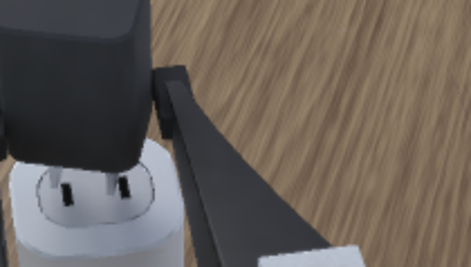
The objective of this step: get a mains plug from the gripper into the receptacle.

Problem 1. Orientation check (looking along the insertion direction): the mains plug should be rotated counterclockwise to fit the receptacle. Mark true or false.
True
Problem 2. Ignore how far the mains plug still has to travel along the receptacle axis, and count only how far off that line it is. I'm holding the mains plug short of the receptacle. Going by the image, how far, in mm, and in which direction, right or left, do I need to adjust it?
2.2 mm, right
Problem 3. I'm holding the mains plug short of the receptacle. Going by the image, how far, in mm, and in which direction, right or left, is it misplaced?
2.2 mm, left
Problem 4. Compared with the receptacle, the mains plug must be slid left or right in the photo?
Right
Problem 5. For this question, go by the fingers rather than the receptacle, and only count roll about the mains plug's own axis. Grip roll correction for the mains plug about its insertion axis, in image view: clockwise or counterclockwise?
counterclockwise
